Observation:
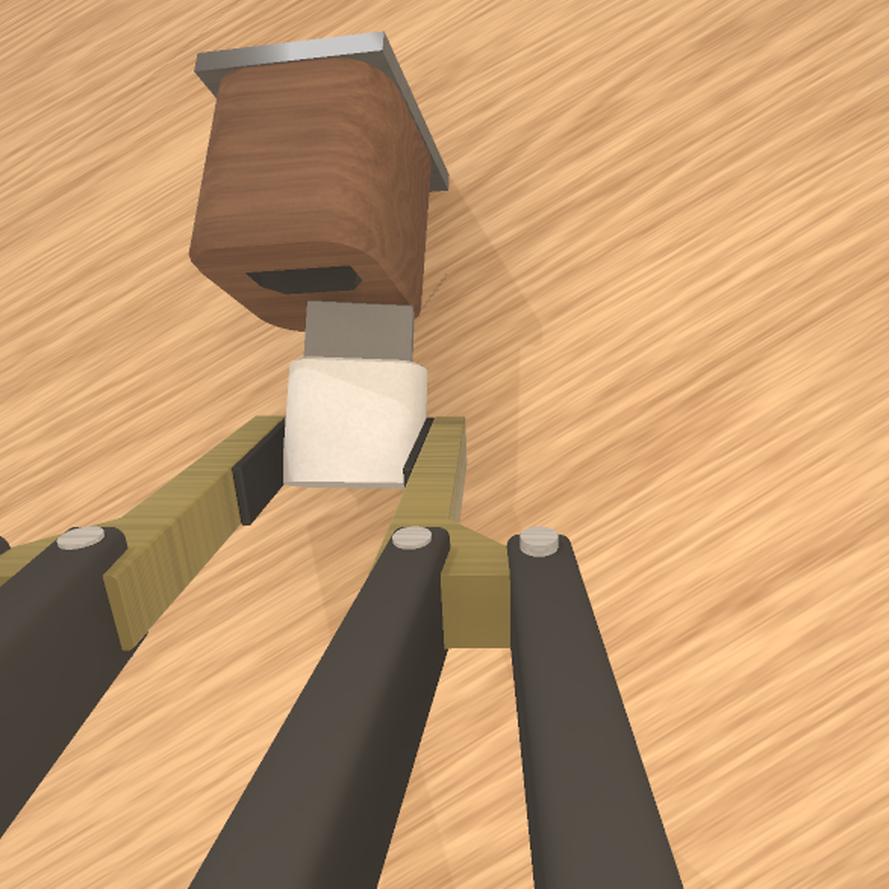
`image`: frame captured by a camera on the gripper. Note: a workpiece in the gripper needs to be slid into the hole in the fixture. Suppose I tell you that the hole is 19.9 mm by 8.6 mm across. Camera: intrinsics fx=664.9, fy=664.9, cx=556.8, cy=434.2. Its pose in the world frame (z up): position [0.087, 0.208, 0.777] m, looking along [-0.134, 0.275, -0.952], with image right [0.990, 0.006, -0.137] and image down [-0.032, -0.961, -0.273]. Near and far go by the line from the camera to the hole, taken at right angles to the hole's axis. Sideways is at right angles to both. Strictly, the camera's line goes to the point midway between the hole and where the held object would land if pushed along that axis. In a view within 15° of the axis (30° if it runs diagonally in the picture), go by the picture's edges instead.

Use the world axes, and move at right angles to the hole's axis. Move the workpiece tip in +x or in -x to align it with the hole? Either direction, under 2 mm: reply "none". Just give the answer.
-x
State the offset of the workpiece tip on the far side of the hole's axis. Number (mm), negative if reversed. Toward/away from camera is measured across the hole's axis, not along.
5.0
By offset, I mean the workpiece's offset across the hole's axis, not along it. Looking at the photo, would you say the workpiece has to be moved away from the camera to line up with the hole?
No
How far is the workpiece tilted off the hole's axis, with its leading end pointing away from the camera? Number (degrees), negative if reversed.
-5
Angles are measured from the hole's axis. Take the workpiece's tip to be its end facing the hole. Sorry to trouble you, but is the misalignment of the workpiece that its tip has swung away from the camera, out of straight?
No
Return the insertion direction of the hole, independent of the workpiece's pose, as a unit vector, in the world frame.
[0.00, 1.00, 0.00]
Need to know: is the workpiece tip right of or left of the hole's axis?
right
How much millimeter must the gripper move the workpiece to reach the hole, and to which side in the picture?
10.3 mm to the left
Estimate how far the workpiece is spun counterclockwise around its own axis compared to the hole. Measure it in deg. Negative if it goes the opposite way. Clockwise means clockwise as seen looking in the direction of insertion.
-16
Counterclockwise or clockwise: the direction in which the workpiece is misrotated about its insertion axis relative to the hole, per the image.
clockwise
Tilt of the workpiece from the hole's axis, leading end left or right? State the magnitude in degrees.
left, 2°
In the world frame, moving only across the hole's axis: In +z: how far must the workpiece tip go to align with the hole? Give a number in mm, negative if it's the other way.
9.3
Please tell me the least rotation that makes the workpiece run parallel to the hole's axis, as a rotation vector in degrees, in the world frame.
[-6, 0, 0]
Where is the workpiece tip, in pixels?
[363, 310]
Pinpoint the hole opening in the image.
[308, 281]
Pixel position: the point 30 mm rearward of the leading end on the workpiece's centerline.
[355, 462]
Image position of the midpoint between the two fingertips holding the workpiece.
[362, 441]
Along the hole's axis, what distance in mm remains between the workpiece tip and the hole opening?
1.7 mm
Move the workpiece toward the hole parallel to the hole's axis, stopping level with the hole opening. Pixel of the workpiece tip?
[364, 302]
